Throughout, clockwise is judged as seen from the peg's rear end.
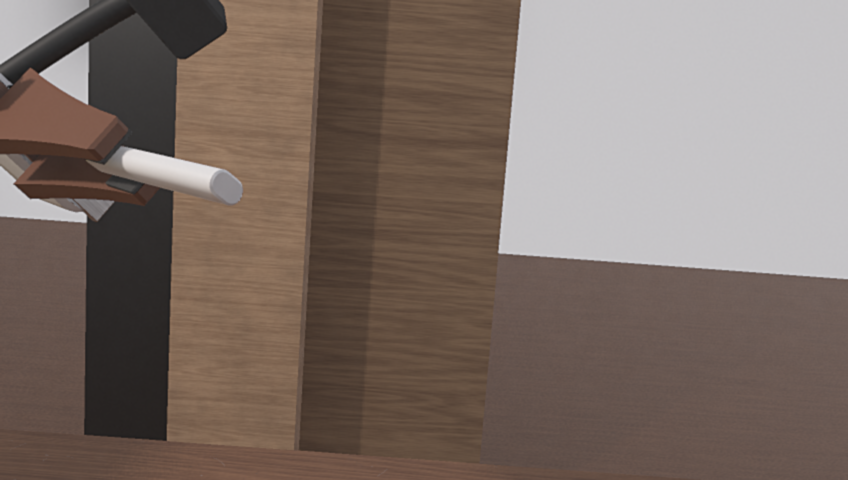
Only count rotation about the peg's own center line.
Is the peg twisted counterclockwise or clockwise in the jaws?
clockwise
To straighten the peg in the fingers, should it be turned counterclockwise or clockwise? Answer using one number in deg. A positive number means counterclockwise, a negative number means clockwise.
8
